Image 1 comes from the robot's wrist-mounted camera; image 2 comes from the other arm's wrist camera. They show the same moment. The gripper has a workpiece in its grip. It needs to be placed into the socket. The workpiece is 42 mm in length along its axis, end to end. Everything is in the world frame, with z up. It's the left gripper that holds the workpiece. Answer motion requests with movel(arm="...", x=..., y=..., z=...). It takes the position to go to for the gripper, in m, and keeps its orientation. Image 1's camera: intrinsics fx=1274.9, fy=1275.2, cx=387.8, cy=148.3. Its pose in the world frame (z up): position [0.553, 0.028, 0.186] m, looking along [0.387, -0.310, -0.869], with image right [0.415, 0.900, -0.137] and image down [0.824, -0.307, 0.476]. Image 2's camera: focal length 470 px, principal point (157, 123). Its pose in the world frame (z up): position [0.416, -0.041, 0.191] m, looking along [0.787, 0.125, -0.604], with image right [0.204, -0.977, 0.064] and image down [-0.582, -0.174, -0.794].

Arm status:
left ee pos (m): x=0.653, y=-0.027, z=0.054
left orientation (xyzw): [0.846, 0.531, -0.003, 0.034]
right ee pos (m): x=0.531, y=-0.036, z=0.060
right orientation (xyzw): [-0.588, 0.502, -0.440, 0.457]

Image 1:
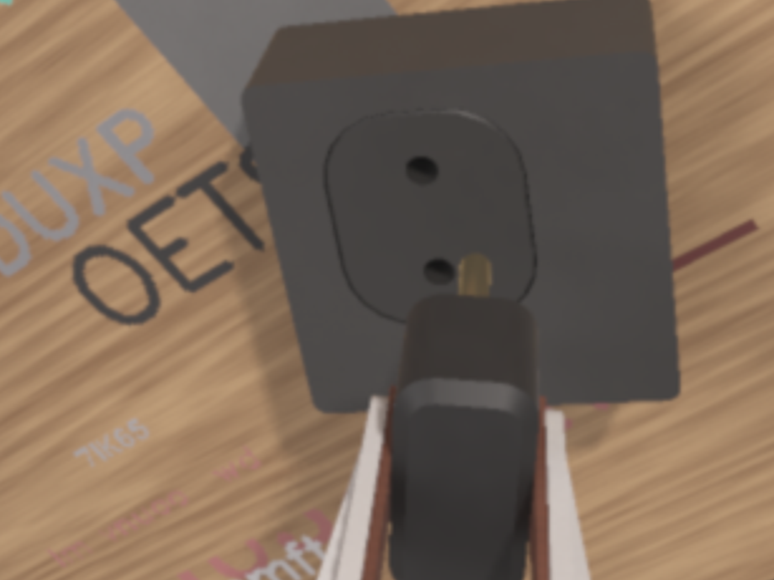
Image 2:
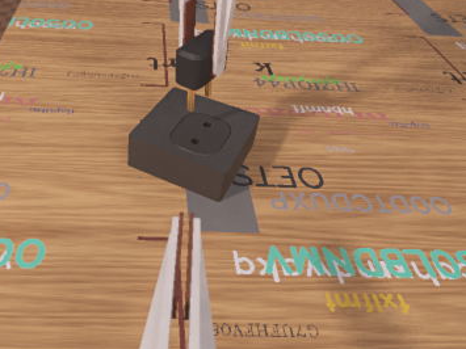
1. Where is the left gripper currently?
x=0.653, y=-0.027, z=0.054

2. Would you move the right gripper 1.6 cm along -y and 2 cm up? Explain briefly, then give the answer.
Now at x=0.531, y=-0.036, z=0.060
Move by x=0.000, y=-0.016, z=0.020
x: 0.531 + 0.000 = 0.531
y: -0.036 - 0.016 = -0.052
z: 0.060 + 0.020 = 0.080
Answer: movel(arm="right", x=0.531, y=-0.052, z=0.080)
